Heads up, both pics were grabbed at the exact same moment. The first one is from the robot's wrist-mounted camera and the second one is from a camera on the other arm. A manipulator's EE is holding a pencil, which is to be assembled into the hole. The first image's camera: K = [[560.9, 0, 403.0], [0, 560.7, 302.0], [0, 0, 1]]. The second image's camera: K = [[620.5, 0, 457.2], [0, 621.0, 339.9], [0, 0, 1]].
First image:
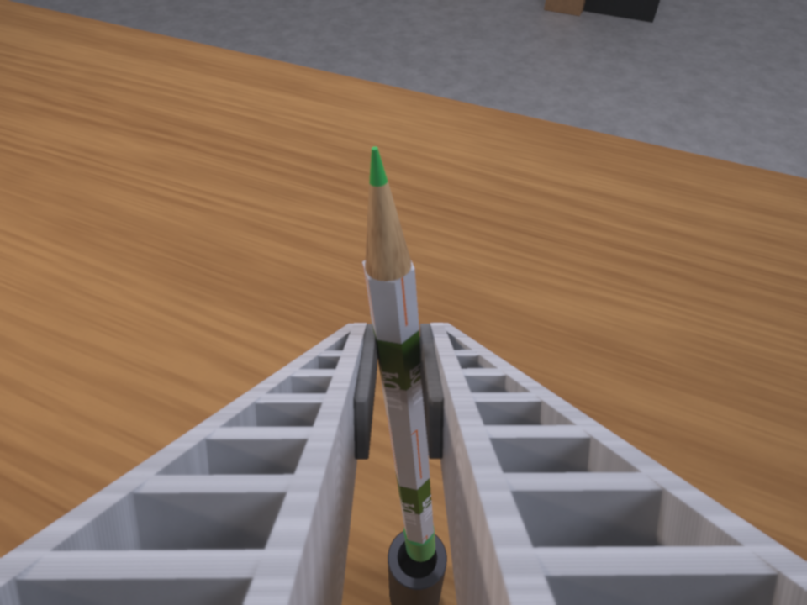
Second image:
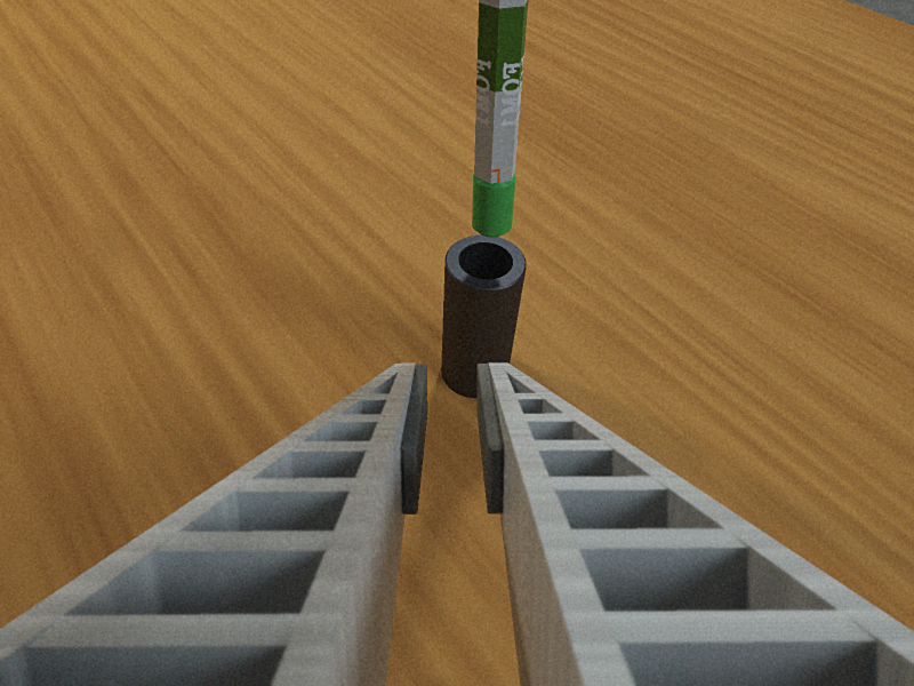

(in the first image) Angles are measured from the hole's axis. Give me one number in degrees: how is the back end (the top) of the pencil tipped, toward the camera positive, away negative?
-3.2°

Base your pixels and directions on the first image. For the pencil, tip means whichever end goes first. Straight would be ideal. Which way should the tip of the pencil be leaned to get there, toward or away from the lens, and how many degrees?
Away from the lens, 3.2°

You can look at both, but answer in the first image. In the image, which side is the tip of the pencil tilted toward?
Right

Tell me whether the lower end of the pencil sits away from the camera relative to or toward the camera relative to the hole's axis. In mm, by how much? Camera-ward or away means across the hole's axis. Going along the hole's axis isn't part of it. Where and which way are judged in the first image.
0 mm
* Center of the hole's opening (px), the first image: (417, 557)
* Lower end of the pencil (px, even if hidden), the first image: (420, 547)
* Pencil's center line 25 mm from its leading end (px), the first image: (417, 513)
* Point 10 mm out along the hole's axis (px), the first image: (418, 547)
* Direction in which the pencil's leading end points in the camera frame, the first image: [0.07, 0.71, 0.70]
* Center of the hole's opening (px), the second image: (485, 260)
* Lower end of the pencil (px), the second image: (491, 227)
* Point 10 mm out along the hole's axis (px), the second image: (489, 229)
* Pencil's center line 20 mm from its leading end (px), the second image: (496, 148)
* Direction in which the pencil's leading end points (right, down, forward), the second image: [-0.01, 0.71, 0.70]
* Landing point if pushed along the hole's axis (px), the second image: (488, 262)
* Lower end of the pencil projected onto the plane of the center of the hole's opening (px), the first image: (420, 558)
